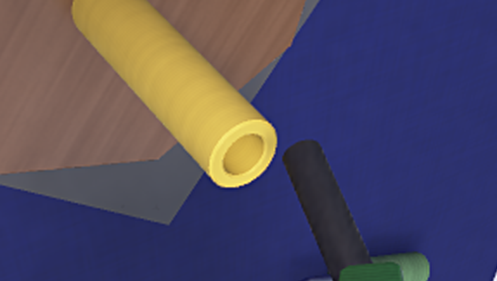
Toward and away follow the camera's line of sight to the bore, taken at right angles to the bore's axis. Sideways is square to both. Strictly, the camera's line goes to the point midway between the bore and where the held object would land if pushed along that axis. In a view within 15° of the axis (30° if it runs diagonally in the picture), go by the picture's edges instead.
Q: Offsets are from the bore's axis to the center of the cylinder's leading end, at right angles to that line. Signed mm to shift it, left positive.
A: 6 mm
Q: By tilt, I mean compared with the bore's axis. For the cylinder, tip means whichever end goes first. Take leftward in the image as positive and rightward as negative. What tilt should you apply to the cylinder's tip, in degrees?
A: 18°
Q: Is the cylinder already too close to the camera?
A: Yes
